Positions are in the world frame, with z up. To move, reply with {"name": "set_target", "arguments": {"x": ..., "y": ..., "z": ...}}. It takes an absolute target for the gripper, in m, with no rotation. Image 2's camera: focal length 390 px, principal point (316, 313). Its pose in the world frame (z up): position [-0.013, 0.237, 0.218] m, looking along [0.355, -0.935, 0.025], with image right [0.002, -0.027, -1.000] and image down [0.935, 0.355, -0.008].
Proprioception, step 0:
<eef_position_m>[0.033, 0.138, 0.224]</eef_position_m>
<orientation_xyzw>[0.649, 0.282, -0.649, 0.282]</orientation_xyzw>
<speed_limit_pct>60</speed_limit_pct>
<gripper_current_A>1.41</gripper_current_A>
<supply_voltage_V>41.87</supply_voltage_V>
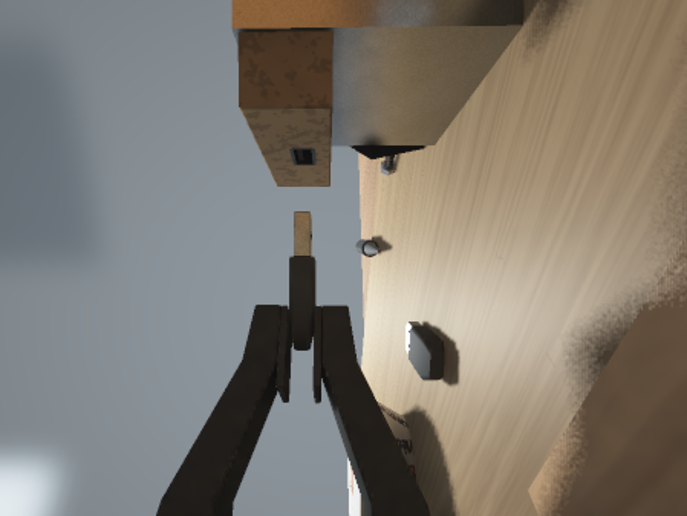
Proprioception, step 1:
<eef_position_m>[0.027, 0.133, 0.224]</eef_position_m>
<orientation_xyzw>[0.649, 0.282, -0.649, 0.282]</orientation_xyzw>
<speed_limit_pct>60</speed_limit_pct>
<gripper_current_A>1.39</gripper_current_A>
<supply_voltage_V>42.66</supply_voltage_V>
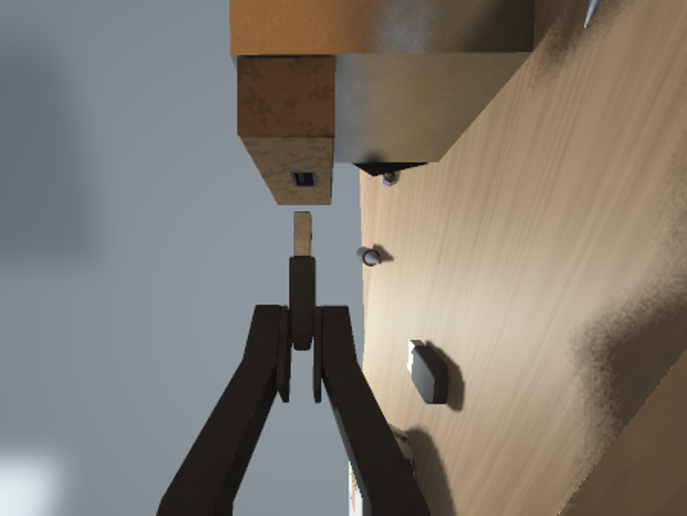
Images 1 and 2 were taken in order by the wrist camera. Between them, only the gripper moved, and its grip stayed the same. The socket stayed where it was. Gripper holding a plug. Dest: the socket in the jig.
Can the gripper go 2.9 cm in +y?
{"name": "set_target", "arguments": {"x": 0.027, "y": 0.162, "z": 0.224}}
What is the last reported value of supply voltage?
42.66 V
